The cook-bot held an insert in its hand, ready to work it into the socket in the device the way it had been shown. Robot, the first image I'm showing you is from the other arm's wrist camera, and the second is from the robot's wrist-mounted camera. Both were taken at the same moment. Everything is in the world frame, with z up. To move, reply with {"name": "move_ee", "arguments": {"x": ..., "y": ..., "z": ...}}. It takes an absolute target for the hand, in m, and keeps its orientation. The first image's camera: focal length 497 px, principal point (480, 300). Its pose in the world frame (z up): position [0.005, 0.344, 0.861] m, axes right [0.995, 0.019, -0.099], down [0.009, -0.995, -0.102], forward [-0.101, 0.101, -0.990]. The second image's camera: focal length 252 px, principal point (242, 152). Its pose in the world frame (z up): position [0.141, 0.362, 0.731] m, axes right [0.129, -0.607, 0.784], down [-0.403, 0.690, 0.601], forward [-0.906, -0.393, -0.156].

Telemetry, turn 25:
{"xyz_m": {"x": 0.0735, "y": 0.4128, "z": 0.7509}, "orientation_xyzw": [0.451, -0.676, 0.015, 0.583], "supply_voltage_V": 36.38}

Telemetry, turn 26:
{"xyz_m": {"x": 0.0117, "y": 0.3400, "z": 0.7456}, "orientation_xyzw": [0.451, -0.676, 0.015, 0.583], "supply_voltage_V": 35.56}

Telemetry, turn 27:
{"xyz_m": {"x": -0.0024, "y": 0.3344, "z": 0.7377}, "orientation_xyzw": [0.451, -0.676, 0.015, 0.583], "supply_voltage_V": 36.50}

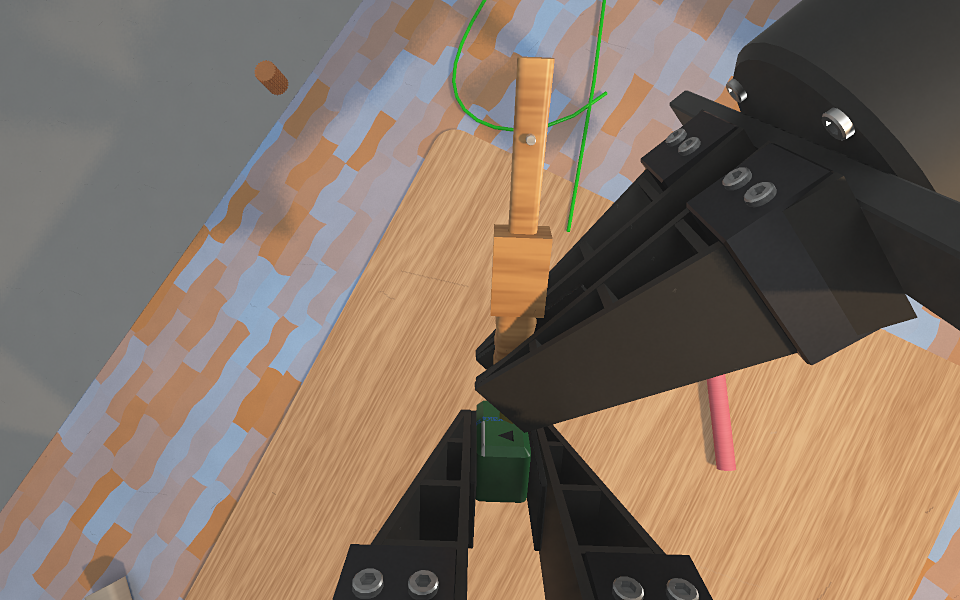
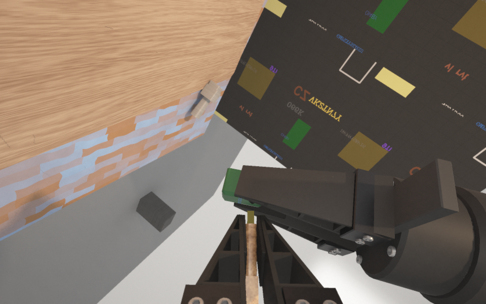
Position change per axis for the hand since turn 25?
{"x": -0.0759, "y": -0.0784, "z": -0.0132}
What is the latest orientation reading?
[0.451, -0.676, 0.015, 0.583]
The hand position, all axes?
{"x": -0.0024, "y": 0.3344, "z": 0.7377}
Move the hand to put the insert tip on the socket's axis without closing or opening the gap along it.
{"name": "move_ee", "arguments": {"x": -0.0021, "y": 0.3343, "z": 0.7378}}
